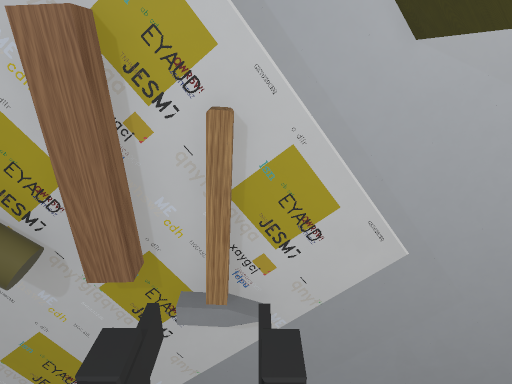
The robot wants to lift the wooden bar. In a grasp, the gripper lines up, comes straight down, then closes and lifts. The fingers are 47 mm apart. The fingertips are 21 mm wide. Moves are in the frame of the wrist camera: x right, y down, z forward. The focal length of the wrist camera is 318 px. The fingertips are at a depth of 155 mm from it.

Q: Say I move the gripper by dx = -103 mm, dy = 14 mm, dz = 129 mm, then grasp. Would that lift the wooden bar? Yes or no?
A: Yes

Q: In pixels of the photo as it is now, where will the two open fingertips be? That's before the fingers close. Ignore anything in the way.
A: (89, 277) and (142, 277)

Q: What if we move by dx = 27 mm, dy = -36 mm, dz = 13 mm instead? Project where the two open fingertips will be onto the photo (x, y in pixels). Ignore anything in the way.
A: (221, 241) and (310, 241)

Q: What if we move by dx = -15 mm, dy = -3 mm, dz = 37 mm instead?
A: (155, 289) and (233, 289)

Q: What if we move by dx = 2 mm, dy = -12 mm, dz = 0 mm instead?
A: (166, 292) and (262, 293)

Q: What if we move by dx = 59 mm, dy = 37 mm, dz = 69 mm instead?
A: (274, 331) and (341, 332)
